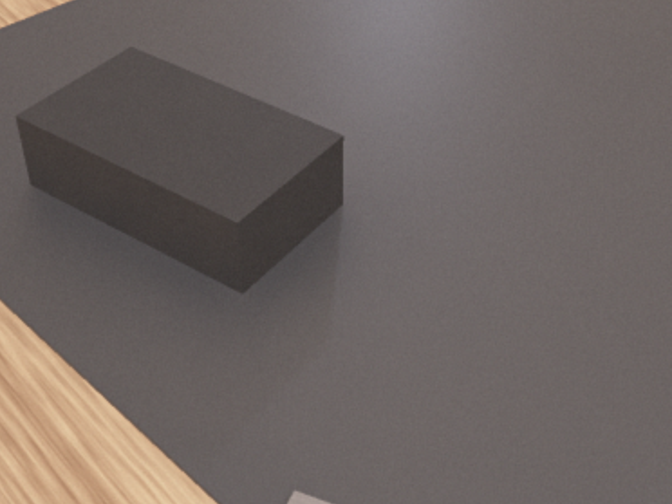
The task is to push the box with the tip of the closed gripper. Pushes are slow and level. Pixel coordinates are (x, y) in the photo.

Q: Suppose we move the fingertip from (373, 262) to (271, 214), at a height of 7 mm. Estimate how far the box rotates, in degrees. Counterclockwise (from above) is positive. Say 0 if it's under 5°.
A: 0
